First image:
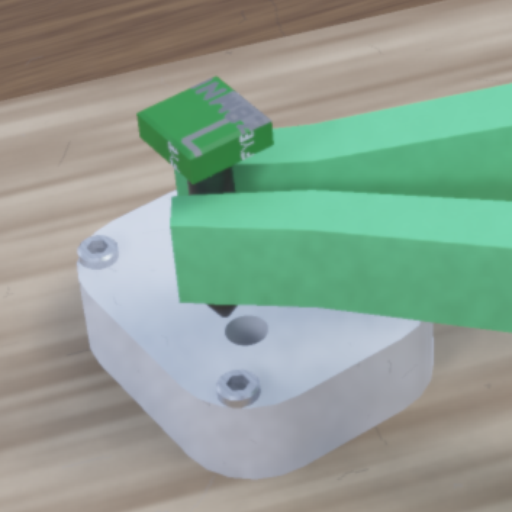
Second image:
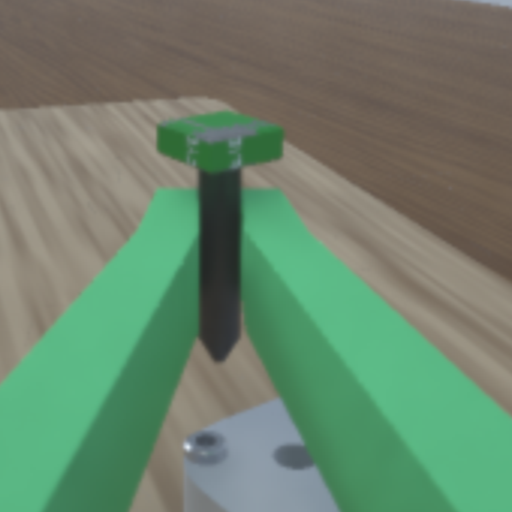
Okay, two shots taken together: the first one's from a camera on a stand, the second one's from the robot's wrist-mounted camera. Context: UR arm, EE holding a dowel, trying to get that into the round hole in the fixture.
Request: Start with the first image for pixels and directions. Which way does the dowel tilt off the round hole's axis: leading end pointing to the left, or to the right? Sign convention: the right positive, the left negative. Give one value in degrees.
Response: 0
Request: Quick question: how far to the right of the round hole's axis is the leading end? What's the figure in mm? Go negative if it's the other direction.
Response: -2.6
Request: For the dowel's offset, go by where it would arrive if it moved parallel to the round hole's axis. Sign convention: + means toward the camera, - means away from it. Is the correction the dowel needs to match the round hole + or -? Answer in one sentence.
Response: The correction is -.
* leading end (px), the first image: (225, 313)
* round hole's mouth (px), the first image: (246, 330)
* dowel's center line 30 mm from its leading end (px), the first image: (205, 132)
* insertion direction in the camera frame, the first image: [0.06, 0.75, 0.66]
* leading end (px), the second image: (219, 360)
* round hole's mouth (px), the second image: (295, 456)
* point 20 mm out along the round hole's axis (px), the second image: (297, 315)
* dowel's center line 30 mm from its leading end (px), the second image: (219, 144)
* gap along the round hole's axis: 12.9 mm
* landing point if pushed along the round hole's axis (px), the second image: (218, 449)
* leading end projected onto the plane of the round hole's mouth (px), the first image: (232, 383)
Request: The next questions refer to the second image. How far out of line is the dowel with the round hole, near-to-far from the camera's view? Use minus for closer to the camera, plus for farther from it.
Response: +1.0 mm
